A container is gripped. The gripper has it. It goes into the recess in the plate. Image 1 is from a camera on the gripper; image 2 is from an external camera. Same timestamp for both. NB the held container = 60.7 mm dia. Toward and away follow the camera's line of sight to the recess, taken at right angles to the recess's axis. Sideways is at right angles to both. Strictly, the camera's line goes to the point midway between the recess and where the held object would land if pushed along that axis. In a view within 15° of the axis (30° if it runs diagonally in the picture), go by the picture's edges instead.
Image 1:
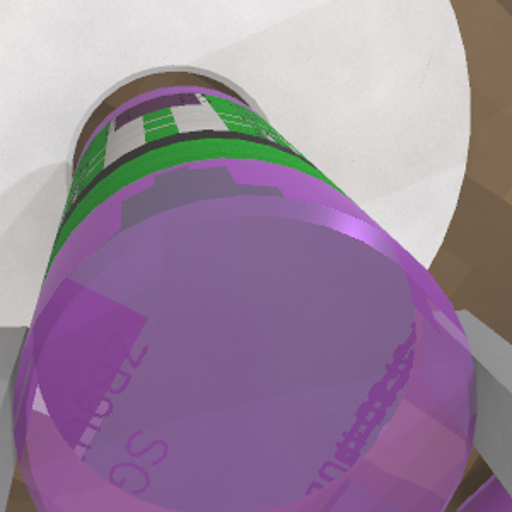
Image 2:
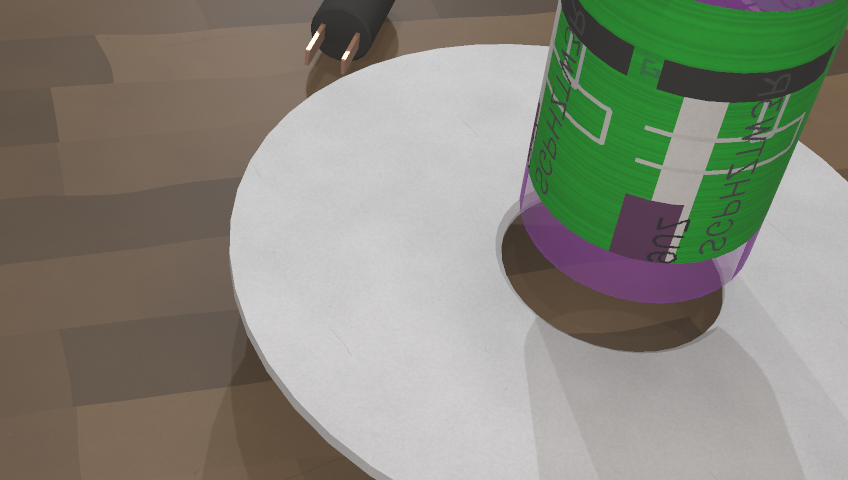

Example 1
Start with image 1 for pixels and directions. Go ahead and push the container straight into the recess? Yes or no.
No. Tilt the container's tail end 4° right and 3° away from the camera, pivoting on its leading end. Move the container 0.8 mm right and 1.0 mm towards the camera. Then push it straight in.
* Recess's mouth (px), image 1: (174, 173)
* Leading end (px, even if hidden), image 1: (182, 192)
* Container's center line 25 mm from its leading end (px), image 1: (189, 219)
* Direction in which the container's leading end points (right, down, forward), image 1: [-0.01, -0.17, 0.98]
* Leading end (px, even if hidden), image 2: (634, 218)
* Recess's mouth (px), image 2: (614, 260)
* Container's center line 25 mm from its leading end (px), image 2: (655, 147)
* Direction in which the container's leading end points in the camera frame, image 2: [-0.08, 0.67, 0.73]
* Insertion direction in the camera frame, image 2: [-0.13, 0.72, 0.68]
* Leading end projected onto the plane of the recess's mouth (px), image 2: (618, 263)
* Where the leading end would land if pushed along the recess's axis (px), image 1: (173, 177)

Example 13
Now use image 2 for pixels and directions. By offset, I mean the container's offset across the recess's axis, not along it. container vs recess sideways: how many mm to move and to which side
1.1 mm, left

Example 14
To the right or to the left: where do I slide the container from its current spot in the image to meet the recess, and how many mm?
To the left, 1.1 mm
